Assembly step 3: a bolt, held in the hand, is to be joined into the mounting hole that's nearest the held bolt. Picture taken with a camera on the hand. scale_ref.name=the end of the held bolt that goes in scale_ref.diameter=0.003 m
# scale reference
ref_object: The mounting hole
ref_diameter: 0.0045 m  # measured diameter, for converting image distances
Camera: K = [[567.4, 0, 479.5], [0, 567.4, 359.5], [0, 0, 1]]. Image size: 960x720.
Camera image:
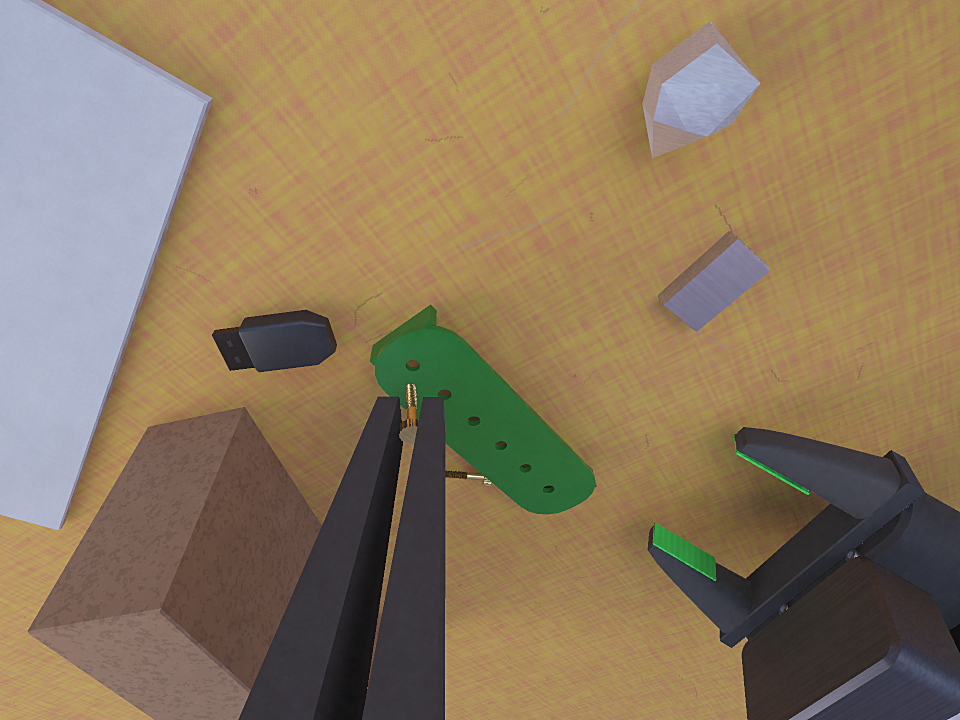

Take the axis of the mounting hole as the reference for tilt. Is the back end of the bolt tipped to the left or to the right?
right
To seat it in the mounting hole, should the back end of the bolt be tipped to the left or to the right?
left
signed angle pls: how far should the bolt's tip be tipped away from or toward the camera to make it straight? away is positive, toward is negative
+4°
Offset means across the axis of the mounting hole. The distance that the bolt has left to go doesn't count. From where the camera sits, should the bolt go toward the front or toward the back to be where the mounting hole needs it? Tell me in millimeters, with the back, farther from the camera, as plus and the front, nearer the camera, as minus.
+1 mm
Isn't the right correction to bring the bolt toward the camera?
No
